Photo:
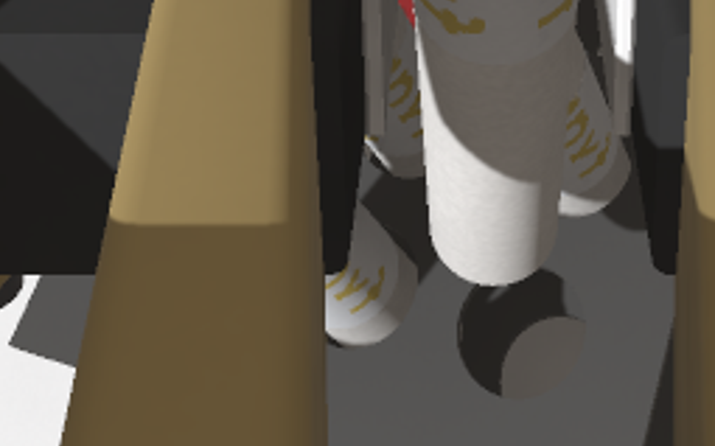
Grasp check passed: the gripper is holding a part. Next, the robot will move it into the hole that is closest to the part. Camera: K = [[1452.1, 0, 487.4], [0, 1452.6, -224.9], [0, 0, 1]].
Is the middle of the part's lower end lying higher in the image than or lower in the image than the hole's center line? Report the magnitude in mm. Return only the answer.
higher, 3.0 mm

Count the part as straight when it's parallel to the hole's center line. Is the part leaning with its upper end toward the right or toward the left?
Its upper end is leaning toward the right.

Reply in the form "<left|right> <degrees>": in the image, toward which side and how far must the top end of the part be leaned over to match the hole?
left 13

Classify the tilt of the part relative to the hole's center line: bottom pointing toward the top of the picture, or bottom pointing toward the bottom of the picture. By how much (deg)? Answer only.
down, 5°

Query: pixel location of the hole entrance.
(520, 329)

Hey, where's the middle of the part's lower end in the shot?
(493, 226)

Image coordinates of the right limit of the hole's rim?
(585, 325)

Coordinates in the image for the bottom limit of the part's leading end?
(494, 282)

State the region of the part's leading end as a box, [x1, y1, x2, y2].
[436, 172, 551, 282]

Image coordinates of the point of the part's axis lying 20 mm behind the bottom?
(494, 136)

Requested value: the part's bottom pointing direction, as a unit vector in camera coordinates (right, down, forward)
[0.00, 0.65, 0.76]

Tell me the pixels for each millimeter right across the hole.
8.4

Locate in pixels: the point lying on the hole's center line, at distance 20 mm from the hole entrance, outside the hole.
(481, 278)

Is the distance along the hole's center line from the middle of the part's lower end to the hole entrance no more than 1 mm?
no

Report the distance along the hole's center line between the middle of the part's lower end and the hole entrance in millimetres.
27.1 mm

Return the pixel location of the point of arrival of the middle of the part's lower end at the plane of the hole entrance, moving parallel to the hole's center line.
(545, 301)

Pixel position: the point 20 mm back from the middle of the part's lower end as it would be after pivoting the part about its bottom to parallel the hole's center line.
(445, 155)

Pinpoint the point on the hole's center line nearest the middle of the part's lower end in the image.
(464, 257)
